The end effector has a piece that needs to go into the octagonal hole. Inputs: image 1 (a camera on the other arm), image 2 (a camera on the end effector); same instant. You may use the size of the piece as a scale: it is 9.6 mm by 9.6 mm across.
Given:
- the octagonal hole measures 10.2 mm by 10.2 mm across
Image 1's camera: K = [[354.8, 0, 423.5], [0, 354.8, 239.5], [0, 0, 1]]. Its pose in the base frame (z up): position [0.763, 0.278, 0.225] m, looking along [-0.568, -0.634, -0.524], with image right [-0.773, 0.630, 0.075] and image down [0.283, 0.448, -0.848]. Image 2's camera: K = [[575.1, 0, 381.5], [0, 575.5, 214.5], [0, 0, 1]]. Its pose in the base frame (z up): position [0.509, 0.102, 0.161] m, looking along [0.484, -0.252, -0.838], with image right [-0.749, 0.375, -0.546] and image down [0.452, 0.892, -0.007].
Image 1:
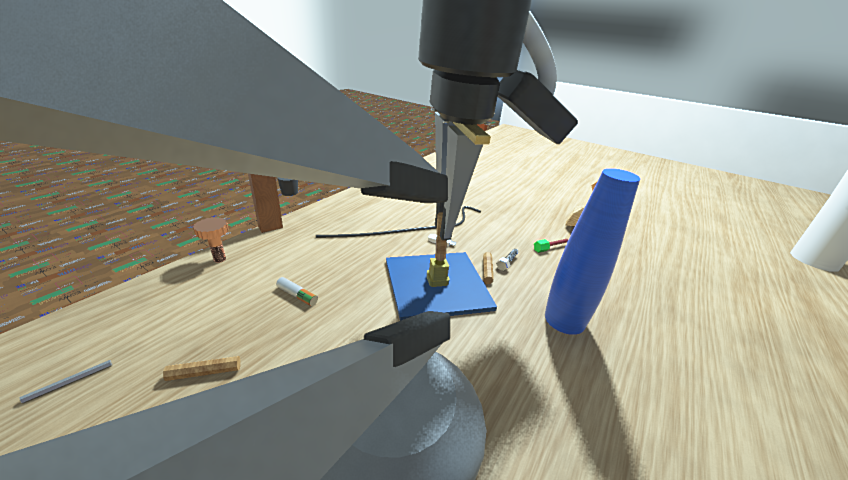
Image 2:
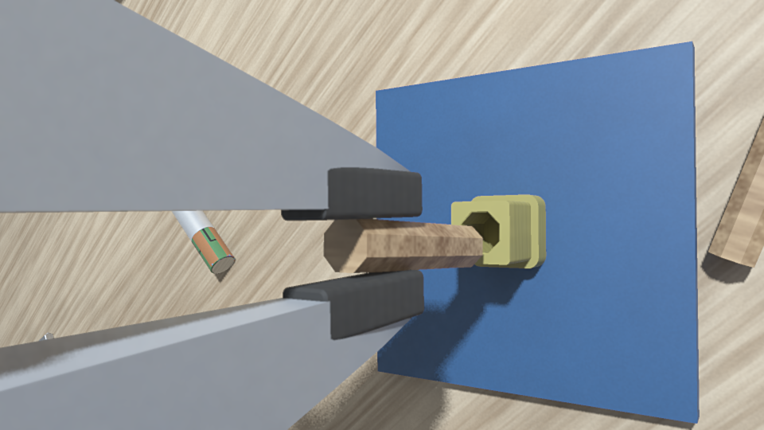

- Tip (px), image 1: (440, 257)
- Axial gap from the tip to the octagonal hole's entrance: 0.007 m
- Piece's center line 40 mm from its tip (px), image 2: (364, 245)
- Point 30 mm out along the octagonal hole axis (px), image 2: (420, 235)
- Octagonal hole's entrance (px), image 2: (479, 232)
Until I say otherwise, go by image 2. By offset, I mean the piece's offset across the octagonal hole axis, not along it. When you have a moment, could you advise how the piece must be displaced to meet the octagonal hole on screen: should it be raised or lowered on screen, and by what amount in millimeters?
Raised, 3 mm
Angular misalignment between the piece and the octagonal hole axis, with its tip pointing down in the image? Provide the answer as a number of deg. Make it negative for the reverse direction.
3
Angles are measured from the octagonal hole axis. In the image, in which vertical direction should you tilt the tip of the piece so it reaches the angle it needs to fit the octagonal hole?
Up
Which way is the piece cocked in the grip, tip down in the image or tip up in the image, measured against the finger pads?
Down
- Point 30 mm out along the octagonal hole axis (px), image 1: (442, 235)
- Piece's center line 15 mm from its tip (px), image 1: (441, 244)
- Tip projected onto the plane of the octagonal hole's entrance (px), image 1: (439, 264)
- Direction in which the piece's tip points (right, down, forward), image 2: [0.57, 0.05, 0.82]
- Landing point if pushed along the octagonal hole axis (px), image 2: (476, 245)
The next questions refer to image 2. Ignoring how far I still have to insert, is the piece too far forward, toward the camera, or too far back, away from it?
It's too far back.
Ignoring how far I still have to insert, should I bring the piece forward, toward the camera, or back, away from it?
I should bring it forward.
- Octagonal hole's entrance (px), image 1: (439, 262)
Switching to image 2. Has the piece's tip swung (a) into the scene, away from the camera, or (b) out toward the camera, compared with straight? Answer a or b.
b
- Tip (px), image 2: (464, 246)
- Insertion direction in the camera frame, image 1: [-0.08, 0.85, 0.52]
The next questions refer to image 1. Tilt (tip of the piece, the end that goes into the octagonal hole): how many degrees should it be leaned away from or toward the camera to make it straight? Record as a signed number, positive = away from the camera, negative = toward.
2°
